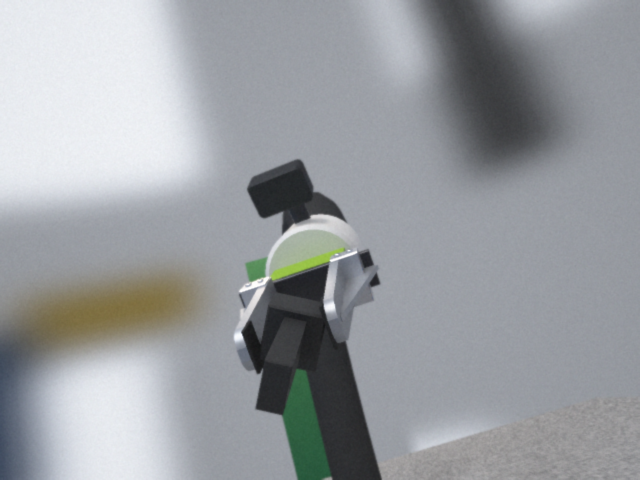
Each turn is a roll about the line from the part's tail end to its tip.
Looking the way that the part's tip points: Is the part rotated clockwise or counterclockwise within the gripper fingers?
Counterclockwise
